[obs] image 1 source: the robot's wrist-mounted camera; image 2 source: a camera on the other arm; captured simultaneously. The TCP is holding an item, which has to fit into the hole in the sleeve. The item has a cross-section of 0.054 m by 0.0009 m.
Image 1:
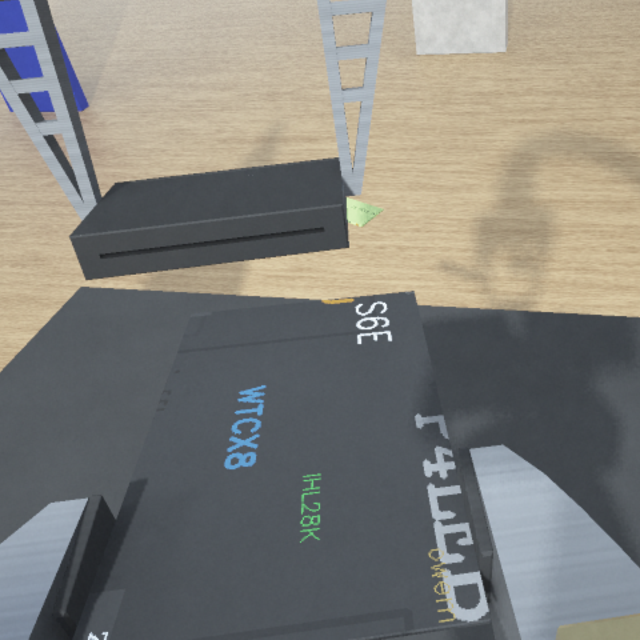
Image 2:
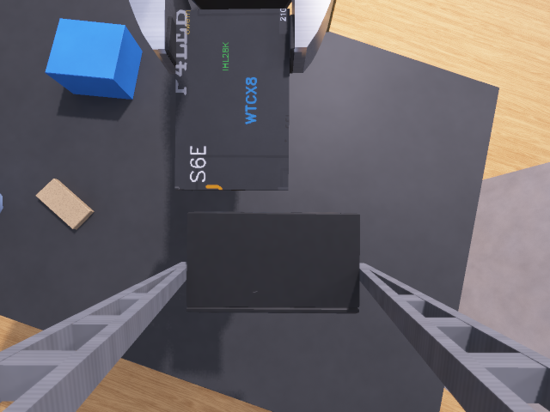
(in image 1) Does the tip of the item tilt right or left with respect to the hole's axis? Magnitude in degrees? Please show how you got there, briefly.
Tip at (304,303)
50 mm back along its center line: (294,449)
If it were straight, that would be at (294,449)
The difference has a component of 0.0 px left
At about 5.73 px/mm, that's 0.0 / 5.73 = 0.0 mm
Its tail end leans asin(0.0 / 50) = 0° that way
Answer: 0°
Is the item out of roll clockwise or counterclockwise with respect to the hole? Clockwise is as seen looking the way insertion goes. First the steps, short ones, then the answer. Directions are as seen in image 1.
Across its tip, its midline runs from (197,314) to (408,292)
Matched to the hole, that would run from (198,316) to (408,289)
So it's rolled about 2° clockwise
Answer: clockwise
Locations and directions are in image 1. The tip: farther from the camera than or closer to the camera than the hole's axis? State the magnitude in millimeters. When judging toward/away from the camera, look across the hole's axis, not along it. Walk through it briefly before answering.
Image 1: tip at (304,303), hole at (213,243)
Image 2: tip at (231,190), hole at (273,212)
Let g be the gap along the axis, d the offset away from image 1's camera, and s the offset to the right in image 1
s ≈ 24.1 mm
In image 1 it looks 6.4 mm out along the axis: 0.46 g + 0.88 d - 0.14 s = 6.4
In image 2 it looks 10.4 mm out along the axis: 1.0 g + 0.03 d + 0.01 s = 10.4
Solving: g = 10.0 mm, d = 5.9 mm
Answer: 5.9 mm farther
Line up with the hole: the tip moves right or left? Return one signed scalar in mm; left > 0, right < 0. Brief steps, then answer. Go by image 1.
Tip at (304,303), hole at (213,243)
Gap along the axis ≈ 9.9 mm
Pushed straight in, it lands at (306,283)
Its miss has a component of 98.8 px right
Scale that way ≈ 4.09 px/mm
Offset = 98.8 / 4.09 = 24.2 mm
Answer: 24.2
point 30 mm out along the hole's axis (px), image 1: (189,306)
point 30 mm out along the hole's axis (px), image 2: (274,138)
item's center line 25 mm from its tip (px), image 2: (231,137)
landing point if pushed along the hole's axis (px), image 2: (231,211)
